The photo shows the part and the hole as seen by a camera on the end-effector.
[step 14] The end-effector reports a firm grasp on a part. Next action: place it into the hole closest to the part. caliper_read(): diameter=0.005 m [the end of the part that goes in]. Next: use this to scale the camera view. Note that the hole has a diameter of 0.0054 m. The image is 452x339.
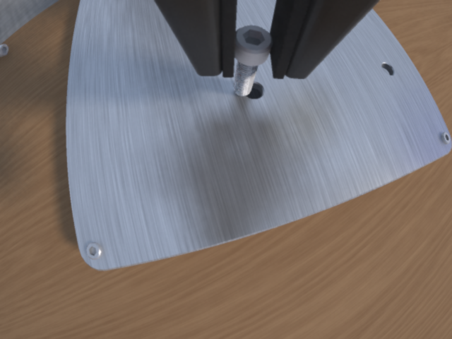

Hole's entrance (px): (253, 90)
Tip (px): (242, 88)
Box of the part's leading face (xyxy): [233, 81, 250, 96]
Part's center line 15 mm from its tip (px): (249, 56)
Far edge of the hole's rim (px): (254, 82)
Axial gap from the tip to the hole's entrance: 0.4 mm
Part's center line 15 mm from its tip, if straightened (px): (246, 51)
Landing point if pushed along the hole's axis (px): (242, 89)
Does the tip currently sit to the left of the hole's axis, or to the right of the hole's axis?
Left
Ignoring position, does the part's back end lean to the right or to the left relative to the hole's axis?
Right
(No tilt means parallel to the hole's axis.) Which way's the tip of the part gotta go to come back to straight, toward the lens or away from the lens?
Toward
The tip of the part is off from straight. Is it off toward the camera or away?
away
